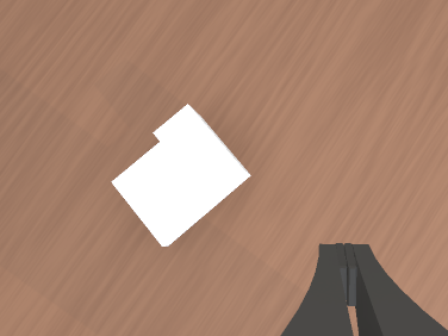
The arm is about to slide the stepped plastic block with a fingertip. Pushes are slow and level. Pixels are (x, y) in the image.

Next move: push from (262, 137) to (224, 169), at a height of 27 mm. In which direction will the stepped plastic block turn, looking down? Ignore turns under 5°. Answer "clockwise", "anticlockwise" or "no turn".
clockwise
